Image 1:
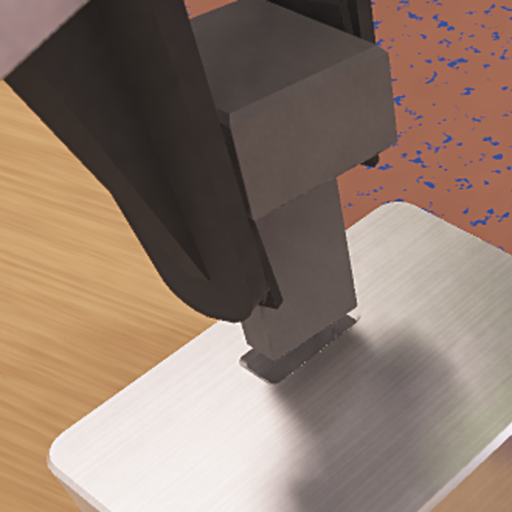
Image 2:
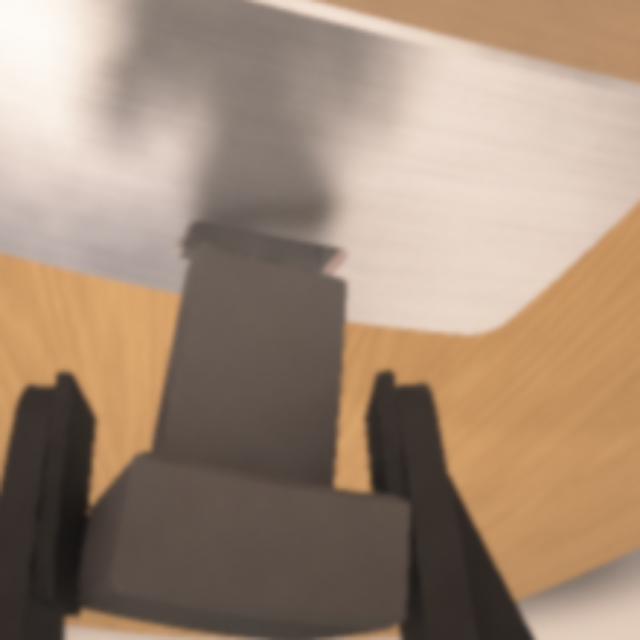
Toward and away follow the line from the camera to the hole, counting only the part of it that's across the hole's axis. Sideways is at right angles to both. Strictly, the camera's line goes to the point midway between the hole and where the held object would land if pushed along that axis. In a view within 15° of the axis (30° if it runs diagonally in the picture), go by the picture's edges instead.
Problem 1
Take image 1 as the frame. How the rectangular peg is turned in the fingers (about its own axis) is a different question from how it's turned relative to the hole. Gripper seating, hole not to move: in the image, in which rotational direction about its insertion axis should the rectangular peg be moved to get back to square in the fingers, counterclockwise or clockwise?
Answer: Counterclockwise
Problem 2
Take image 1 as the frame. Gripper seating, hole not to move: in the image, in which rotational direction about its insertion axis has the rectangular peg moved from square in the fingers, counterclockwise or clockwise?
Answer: Clockwise
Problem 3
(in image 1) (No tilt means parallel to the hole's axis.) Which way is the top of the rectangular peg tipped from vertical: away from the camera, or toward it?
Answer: away
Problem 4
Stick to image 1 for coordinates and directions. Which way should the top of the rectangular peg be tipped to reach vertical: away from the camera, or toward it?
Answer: toward
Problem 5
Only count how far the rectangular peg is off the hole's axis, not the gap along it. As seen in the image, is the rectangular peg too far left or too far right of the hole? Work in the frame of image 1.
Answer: Too far right
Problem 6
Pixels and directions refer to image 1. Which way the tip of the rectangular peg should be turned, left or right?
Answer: It should be turned to the right.
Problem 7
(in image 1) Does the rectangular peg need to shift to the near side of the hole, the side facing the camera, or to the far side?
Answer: far
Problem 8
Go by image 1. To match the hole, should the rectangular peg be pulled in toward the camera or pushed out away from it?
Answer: Pushed out
